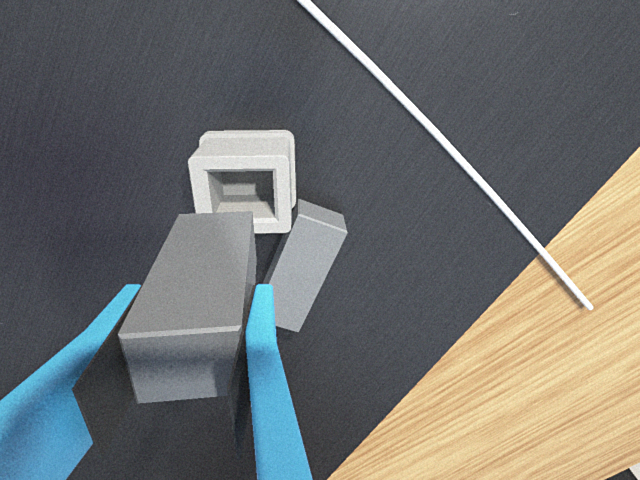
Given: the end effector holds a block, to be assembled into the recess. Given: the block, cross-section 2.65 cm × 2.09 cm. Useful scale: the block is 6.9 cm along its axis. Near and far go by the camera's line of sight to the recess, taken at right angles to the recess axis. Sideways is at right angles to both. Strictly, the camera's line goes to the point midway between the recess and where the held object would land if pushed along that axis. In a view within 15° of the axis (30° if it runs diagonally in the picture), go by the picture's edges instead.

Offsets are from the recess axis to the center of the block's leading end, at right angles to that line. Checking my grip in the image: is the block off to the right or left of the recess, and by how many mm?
Left, 3 mm

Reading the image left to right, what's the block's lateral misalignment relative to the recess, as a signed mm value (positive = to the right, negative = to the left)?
-3 mm

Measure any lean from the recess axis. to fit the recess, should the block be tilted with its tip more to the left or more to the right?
right

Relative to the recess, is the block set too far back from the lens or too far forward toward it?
Too far back from the lens, 8 mm.

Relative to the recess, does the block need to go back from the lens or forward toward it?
Forward toward the lens, 8 mm.

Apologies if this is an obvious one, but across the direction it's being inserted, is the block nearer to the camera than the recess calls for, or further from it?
further

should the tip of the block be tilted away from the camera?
no
